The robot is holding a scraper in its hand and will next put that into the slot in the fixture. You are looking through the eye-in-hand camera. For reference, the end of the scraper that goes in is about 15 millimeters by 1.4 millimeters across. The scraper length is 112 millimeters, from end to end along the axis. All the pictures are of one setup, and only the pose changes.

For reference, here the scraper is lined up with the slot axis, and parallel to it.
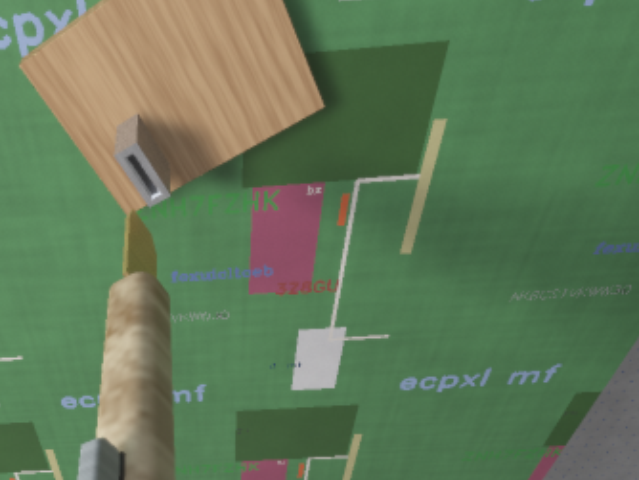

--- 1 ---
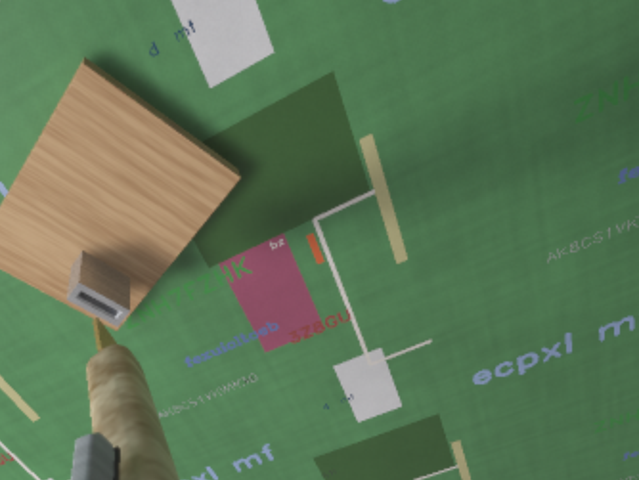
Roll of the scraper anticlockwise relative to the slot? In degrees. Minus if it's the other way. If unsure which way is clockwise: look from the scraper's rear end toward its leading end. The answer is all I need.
-23

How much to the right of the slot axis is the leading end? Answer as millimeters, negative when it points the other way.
3.0
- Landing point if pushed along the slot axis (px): (107, 294)
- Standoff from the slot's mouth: 21.6 mm

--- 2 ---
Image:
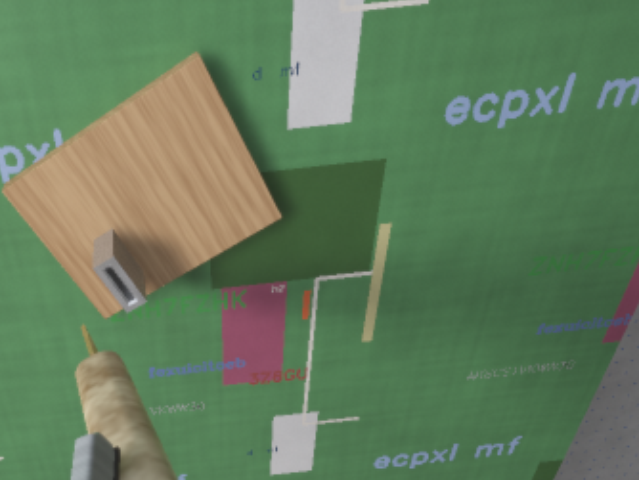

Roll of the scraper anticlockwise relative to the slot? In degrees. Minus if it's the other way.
-10

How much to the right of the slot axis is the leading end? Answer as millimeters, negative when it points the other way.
-10.8
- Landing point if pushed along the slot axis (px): (91, 302)
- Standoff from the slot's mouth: 23.5 mm

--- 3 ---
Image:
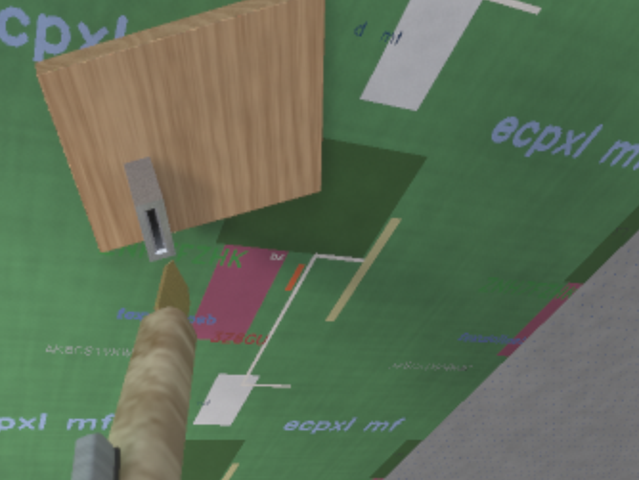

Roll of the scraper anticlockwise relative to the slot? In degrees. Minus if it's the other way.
17

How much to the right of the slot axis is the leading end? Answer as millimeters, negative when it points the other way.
3.3
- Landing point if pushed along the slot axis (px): (175, 260)
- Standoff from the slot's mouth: 7.0 mm

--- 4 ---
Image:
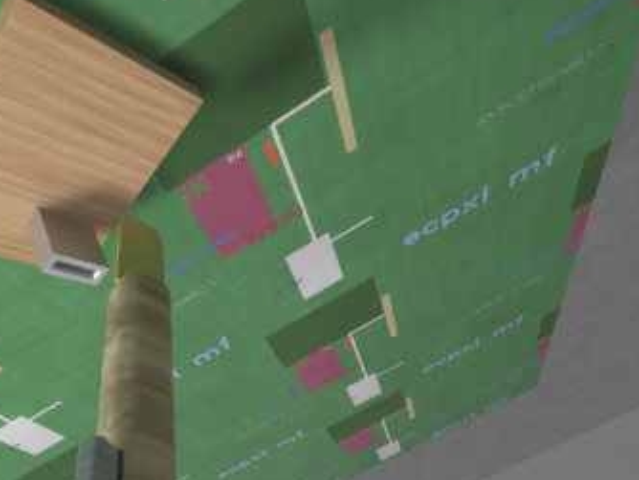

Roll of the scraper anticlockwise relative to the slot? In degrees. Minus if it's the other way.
1

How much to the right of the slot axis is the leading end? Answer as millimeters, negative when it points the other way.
25.7
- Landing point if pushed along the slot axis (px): (131, 200)
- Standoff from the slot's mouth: 10.3 mm

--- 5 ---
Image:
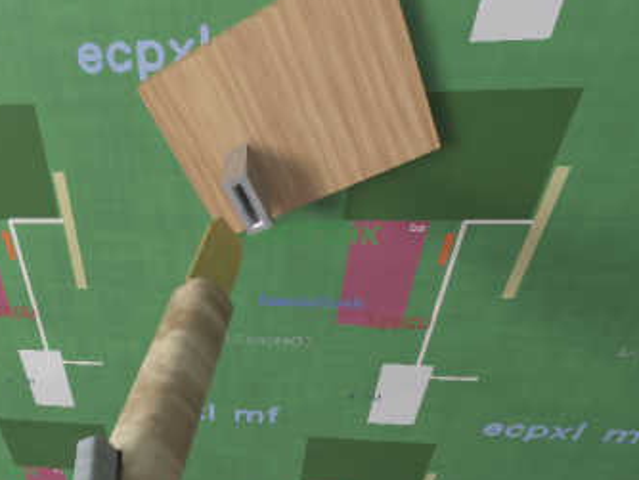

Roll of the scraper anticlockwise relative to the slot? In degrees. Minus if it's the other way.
10

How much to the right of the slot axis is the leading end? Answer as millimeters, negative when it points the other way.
-4.8
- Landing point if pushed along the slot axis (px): (235, 183)
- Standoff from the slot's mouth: 28.8 mm

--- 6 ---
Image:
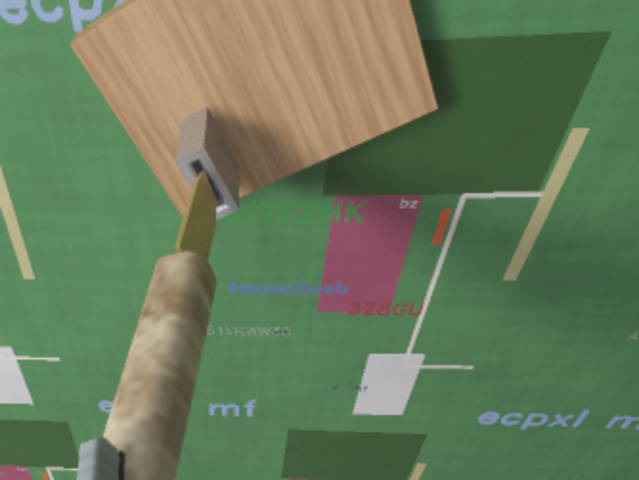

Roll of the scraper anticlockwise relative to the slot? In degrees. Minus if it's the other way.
-8

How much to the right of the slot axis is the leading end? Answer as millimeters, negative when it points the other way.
0.4
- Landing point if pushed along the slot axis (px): (209, 185)
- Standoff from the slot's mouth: 0.3 mm

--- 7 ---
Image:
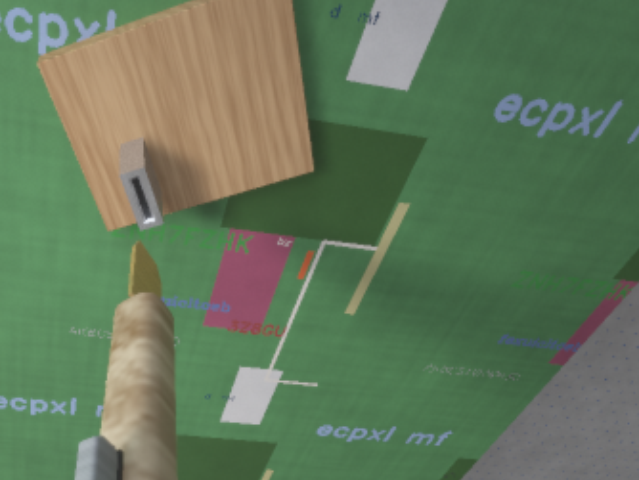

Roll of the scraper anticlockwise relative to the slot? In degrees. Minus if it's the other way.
14

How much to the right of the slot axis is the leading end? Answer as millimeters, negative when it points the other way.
1.3
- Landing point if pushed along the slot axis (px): (146, 210)
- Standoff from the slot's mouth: 27.1 mm
